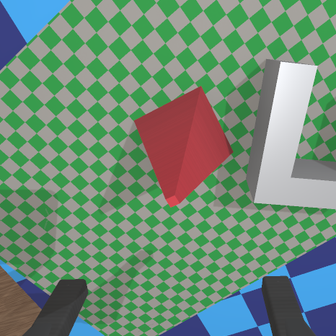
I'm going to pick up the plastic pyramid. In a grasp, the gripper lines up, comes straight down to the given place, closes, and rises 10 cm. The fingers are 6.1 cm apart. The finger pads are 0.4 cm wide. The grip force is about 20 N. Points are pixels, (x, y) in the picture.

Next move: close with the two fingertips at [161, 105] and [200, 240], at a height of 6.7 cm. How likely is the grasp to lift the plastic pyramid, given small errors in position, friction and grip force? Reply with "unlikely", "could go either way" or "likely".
likely
